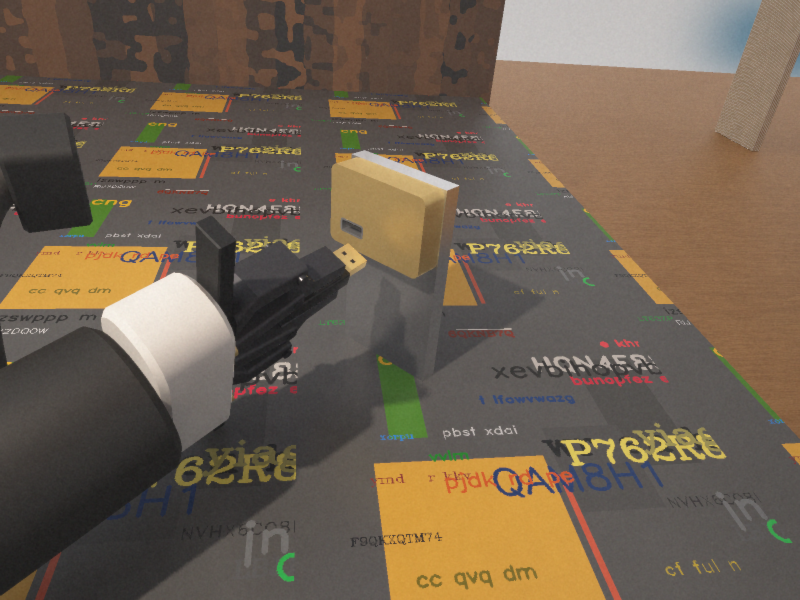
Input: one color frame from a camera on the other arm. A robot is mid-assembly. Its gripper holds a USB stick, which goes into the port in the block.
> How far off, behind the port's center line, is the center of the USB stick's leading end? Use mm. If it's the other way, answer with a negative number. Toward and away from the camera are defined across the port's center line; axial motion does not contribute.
-10.5
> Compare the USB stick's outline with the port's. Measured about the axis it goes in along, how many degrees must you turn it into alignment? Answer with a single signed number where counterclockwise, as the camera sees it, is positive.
+21 degrees
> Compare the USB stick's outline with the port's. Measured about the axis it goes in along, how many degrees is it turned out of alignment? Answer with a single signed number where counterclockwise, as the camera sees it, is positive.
-21 degrees
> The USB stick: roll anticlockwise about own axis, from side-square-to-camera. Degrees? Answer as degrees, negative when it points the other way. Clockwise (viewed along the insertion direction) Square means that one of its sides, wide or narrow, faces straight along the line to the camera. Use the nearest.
26
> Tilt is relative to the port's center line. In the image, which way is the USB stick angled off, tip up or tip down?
Tip up
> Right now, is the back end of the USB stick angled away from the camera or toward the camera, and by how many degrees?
Away from the camera, 6 degrees
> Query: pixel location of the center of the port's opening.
(351, 228)
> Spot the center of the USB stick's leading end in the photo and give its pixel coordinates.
(356, 254)
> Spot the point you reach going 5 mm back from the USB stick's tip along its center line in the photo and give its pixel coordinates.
(348, 259)
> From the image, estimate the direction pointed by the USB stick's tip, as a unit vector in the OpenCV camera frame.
[0.66, -0.48, 0.57]
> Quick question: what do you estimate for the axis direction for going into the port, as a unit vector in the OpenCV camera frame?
[0.65, -0.37, 0.67]
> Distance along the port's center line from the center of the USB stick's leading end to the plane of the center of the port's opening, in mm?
12.4 mm
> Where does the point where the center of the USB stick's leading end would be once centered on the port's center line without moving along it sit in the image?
(332, 236)
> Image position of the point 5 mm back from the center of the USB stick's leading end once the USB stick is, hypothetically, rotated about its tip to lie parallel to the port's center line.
(348, 258)
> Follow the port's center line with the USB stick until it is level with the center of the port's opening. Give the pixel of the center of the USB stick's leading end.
(376, 246)
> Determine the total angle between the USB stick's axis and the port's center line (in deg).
8
